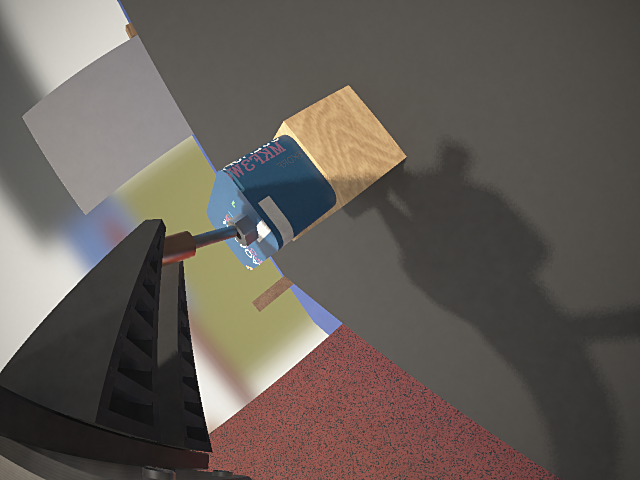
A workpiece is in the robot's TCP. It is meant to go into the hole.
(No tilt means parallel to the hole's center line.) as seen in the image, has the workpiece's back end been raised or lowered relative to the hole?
it's been raised.
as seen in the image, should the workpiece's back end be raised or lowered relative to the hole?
it should be lowered.
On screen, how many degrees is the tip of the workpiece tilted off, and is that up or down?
15°, down
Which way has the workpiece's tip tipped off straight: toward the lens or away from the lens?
Away from the lens, by 22°.
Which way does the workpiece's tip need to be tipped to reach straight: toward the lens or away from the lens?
Toward the lens, by 22°.
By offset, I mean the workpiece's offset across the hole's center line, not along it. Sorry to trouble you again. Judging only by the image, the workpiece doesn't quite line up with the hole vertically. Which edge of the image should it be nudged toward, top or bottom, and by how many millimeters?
Bottom, 1 mm
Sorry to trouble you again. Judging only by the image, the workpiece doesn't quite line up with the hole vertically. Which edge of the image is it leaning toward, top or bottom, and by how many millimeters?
Top, 1 mm
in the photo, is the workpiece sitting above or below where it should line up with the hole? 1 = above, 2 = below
1
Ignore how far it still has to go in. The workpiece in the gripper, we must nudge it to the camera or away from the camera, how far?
Away from the camera, 2 mm.
